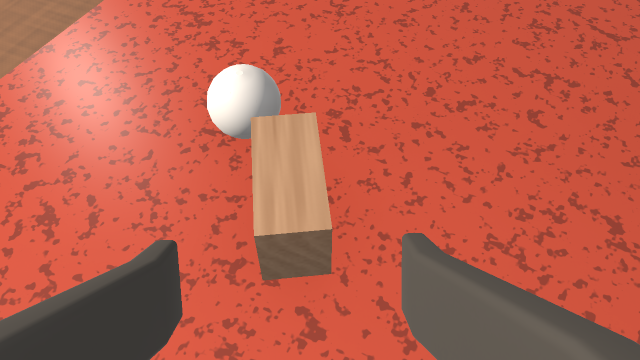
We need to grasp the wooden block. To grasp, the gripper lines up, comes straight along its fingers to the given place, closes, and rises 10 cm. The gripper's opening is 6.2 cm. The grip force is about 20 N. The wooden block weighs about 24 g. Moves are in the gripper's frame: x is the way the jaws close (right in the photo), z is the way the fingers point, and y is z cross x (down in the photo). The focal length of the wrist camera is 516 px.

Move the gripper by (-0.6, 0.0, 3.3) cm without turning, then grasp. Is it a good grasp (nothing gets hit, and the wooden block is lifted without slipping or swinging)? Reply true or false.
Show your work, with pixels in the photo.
Open fingertips: (185, 244) and (367, 239)
Their height above the table: 1.8 cm
Way in: clear.
The fingers overlap it by 1.1 cm from their tips.
Width at the pads: 2.4 cm
Once gripped, the pads press on it head-on.
Weight: about 24 g
Center of mass: (290, 193)
The pads can hold that.
Answer: true
